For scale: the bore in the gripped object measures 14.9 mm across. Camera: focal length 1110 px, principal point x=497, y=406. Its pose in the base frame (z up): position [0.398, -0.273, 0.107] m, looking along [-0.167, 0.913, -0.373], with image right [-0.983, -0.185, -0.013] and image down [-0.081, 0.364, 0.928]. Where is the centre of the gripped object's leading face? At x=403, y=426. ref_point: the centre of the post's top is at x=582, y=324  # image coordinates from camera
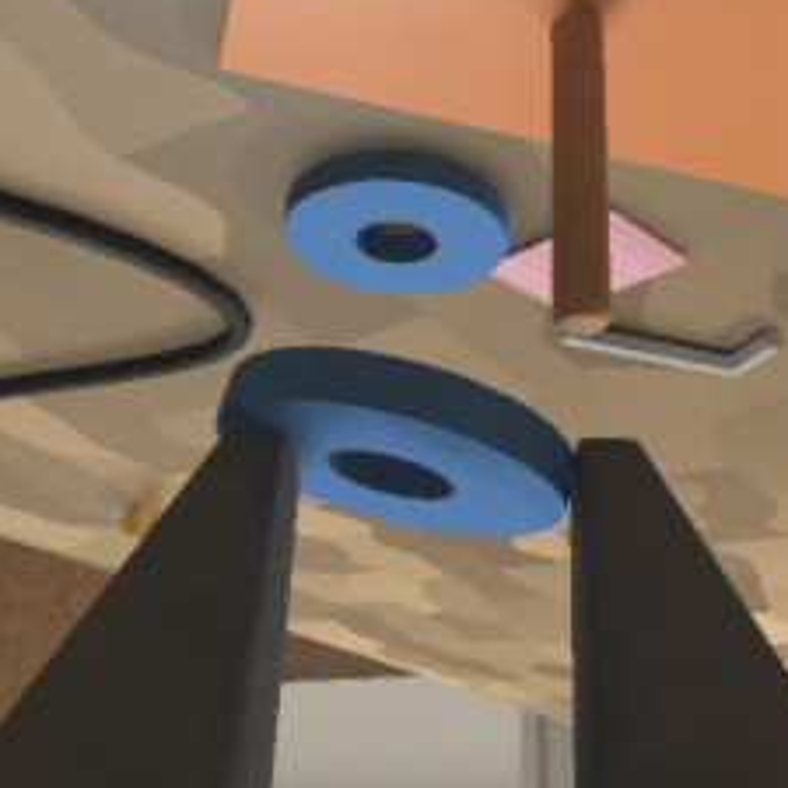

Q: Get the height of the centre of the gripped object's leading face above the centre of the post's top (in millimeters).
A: 13.7 mm
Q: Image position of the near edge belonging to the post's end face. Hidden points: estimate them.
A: x=584, y=314
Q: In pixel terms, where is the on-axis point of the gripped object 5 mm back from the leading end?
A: x=392, y=467
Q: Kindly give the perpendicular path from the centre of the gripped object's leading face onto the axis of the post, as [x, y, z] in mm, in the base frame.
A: [-20.5, -3.0, 0.0]
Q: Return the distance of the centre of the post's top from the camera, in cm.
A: 13.3 cm
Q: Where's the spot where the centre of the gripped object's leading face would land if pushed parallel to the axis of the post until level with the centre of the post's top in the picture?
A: x=408, y=319
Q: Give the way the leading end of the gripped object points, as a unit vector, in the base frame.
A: [-0.20, -0.03, -0.98]
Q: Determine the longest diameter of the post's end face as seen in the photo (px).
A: 46 px
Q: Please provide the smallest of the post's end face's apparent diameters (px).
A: 20 px
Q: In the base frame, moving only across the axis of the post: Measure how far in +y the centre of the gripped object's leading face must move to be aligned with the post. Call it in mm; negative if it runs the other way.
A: -3.0
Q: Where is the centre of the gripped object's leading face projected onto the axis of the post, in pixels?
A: x=584, y=431
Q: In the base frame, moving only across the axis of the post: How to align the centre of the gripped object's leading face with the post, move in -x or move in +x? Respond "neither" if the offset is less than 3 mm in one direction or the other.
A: -x
